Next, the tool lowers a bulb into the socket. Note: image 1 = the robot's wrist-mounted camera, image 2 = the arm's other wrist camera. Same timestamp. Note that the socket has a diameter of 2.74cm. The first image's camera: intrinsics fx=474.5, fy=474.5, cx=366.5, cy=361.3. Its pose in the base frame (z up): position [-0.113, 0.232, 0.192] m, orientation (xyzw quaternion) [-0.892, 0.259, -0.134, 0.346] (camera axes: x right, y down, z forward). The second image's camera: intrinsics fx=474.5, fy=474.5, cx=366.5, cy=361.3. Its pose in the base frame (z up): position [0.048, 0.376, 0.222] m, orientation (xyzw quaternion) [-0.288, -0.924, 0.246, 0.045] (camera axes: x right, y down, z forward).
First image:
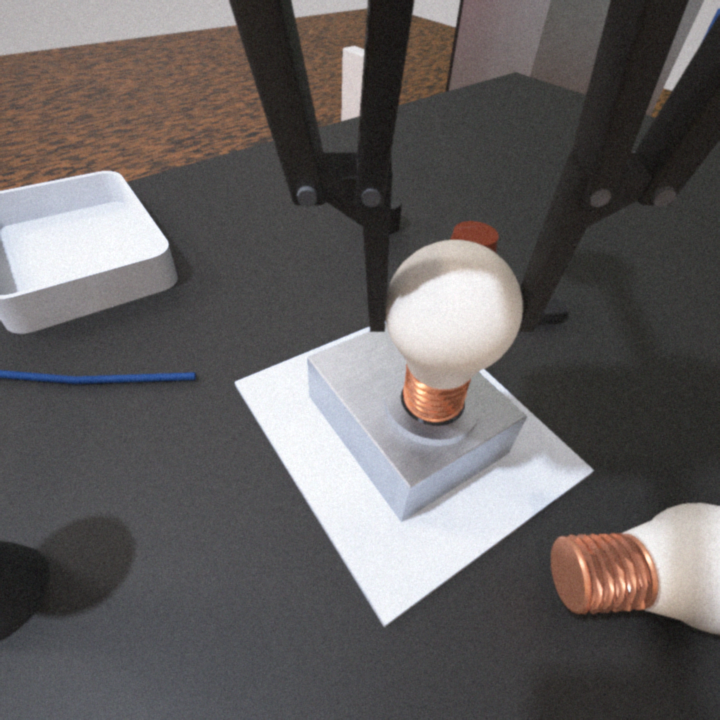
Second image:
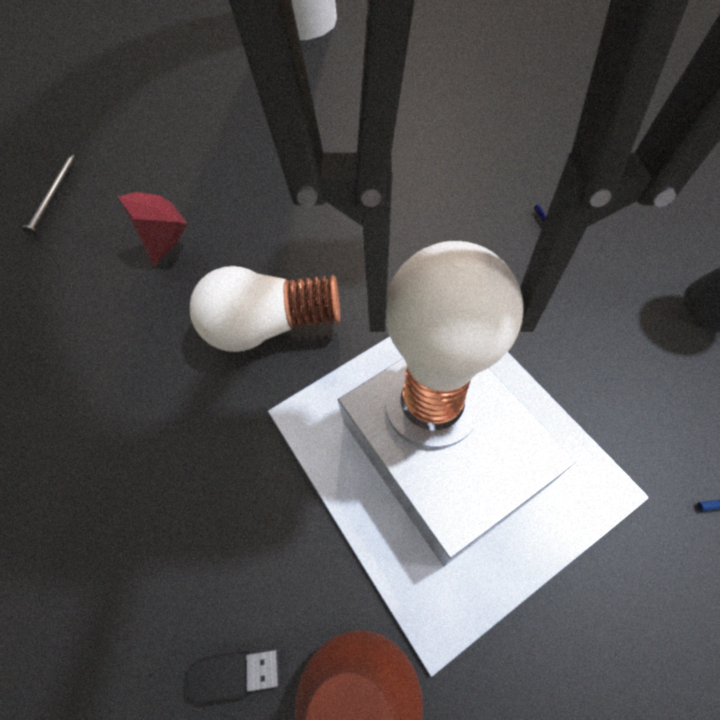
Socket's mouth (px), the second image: (432, 399)
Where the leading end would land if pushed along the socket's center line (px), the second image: (433, 399)
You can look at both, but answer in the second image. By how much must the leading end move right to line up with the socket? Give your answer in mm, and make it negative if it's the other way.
0
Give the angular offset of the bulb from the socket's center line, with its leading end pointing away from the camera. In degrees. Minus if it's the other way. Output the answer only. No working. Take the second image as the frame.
-8
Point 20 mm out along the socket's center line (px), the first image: (440, 367)
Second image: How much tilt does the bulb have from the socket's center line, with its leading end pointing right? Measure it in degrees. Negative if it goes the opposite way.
-2
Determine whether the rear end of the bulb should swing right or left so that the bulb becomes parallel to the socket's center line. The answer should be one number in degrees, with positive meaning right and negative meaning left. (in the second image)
-2
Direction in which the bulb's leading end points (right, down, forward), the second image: [0.00, 0.59, 0.81]
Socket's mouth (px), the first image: (432, 399)
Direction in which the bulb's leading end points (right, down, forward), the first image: [0.00, 0.59, 0.81]
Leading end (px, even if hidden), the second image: (433, 398)
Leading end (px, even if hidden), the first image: (433, 396)
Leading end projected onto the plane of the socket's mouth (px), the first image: (432, 399)
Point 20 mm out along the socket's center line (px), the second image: (436, 378)
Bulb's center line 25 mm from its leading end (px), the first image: (440, 361)
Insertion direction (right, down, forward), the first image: [-0.06, 0.69, 0.73]
